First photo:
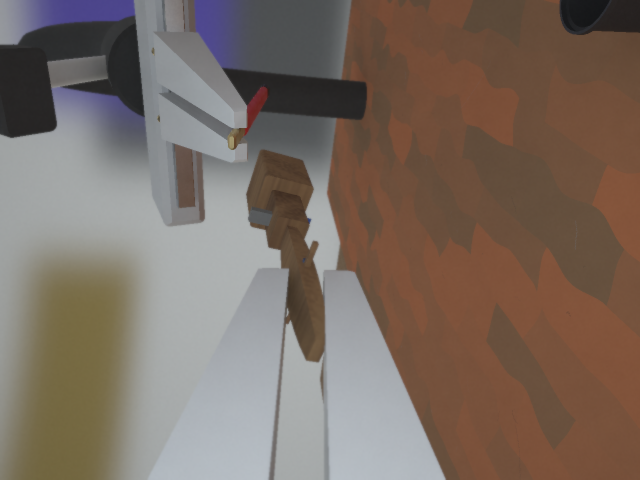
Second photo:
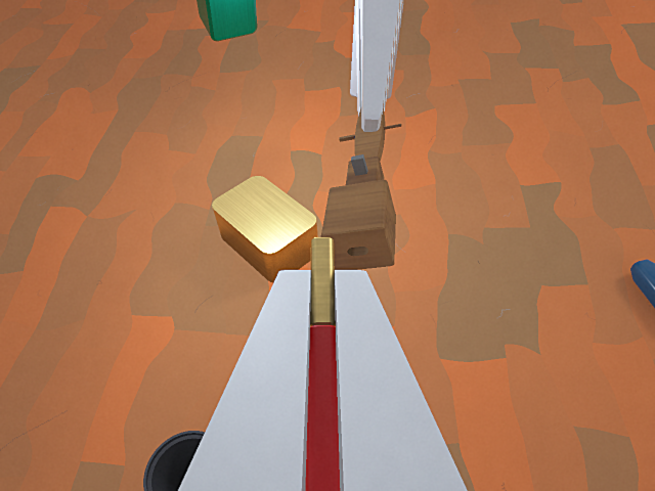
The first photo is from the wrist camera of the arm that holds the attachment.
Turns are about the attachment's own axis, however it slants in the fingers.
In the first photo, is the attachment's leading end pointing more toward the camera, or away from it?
Away

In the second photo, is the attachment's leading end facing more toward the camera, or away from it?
Toward

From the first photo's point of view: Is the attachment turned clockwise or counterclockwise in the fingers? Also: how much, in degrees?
Clockwise, 18°

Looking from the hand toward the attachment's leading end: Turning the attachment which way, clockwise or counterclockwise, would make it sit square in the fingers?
Counterclockwise
